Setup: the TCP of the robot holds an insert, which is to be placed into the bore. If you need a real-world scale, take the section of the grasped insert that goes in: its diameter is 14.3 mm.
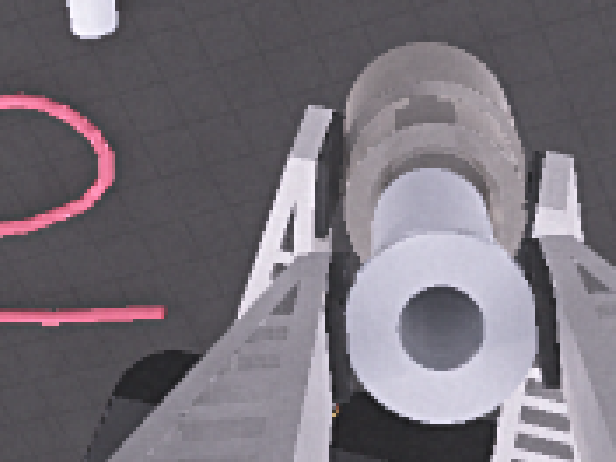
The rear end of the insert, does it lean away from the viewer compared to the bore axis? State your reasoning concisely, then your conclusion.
If it were straight, the insert would be seen about 20° from end-on
It's seen about 18° from end-on
Its rear end leans 20 - 18 = 2° toward the viewer, so its leading end points away from the viewer
Final answer: no
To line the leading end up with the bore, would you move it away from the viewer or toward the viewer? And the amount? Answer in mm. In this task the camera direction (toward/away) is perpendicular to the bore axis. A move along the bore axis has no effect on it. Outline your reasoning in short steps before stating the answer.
Leading end at (431, 224), bore at (435, 210)
Gap along the axis ≈ 6.5 mm
Pushed straight in, it lands at (429, 206)
Its miss has a component of 5.1 px toward the viewer
Scale that way ≈ 7.54 px/mm
Offset = 5.1 / 7.54 = 0.7 mm
Final answer: away, 0.7 mm
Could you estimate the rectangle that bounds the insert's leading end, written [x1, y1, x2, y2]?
[373, 167, 488, 280]
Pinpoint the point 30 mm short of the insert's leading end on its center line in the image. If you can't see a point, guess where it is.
(440, 318)
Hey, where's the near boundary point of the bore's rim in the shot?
(430, 155)
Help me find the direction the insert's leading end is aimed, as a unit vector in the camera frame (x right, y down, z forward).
[0.02, -0.06, 1.00]
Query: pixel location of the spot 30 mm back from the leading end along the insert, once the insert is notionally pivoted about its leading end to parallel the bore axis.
(440, 331)
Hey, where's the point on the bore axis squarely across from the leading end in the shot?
(437, 229)
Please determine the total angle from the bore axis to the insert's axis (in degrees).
3°
